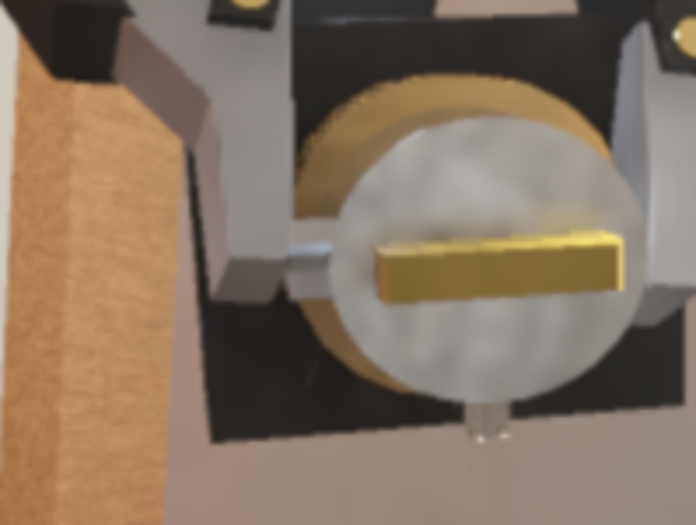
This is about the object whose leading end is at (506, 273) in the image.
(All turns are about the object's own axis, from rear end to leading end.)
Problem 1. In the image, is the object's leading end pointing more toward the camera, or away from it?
Toward
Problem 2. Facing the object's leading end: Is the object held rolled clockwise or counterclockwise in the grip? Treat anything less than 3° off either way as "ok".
Counterclockwise
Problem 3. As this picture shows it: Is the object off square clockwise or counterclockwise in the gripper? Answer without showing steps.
Counterclockwise
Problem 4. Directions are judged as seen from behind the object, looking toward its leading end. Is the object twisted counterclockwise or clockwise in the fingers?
Clockwise
